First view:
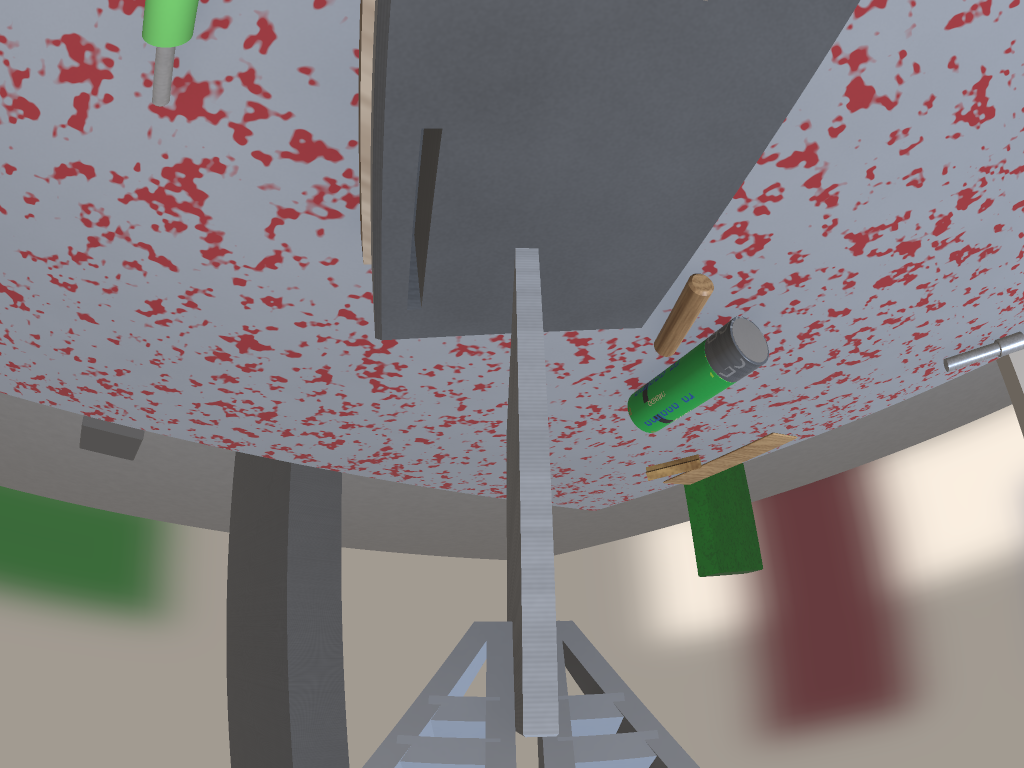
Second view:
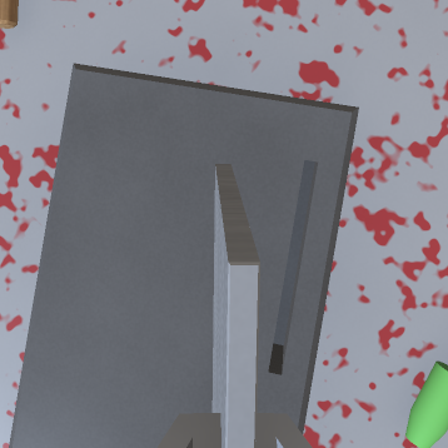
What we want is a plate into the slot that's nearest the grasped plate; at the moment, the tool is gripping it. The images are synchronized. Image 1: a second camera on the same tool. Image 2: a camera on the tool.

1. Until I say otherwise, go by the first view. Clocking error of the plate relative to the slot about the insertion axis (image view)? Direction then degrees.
CCW 9 deg
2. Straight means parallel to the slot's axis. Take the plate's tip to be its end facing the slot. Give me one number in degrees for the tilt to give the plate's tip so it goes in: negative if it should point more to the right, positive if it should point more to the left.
+9°
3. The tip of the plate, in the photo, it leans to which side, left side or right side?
right
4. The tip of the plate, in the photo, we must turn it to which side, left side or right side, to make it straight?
left
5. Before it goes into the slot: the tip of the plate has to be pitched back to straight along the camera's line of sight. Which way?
Toward the lens
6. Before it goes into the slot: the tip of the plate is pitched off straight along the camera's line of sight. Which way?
Away from the lens
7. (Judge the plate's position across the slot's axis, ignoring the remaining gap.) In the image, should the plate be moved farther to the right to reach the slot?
No
